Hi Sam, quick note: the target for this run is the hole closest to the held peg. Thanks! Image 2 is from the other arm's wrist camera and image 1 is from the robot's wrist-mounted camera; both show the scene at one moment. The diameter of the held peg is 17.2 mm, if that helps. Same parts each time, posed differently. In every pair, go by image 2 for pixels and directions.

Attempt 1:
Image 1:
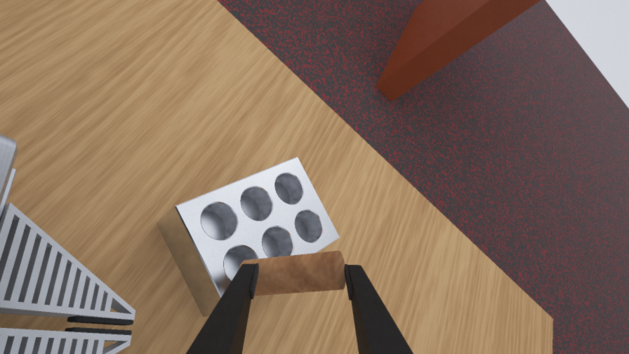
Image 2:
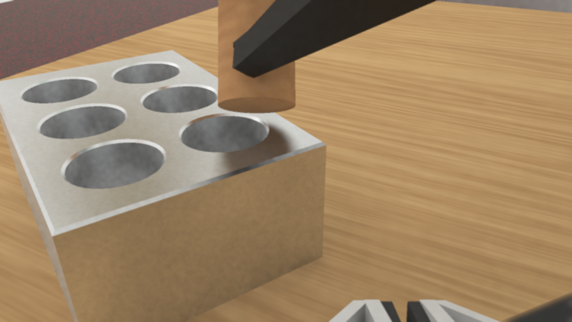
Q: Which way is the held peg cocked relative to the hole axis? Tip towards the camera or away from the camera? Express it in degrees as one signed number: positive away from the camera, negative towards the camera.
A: -34.9
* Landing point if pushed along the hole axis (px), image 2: (257, 130)

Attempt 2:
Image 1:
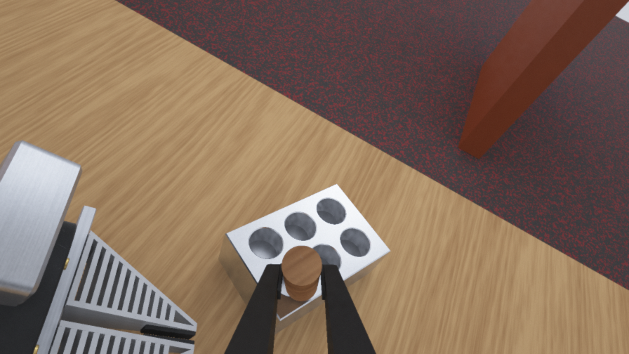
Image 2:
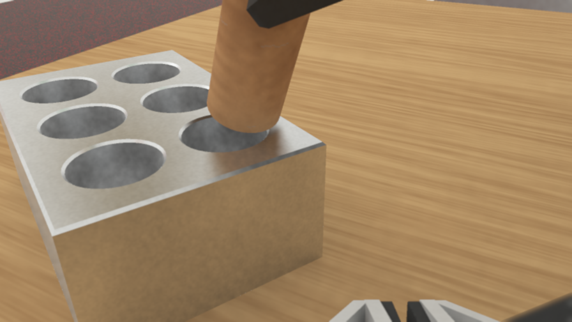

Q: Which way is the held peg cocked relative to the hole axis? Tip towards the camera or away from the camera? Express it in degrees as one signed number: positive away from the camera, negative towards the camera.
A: 17.6

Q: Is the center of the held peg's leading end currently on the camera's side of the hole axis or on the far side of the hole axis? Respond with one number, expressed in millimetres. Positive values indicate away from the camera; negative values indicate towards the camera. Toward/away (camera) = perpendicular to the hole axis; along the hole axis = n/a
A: 4.3
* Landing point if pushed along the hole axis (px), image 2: (244, 122)

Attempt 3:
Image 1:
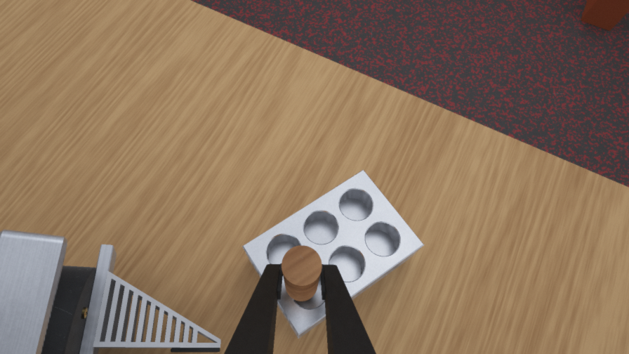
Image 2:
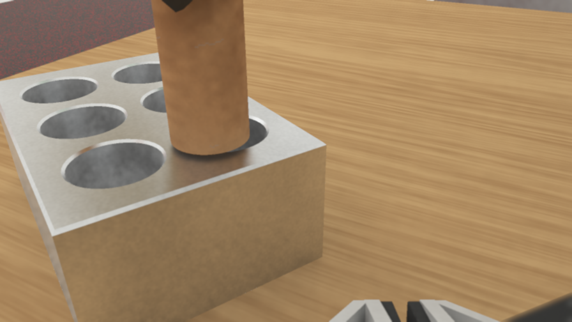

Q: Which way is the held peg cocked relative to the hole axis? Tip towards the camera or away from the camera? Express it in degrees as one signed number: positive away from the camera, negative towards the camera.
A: 0.0

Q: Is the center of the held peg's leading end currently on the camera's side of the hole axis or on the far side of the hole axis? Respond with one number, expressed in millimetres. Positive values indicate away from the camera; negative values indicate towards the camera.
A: -3.8
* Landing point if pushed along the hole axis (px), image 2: (210, 139)
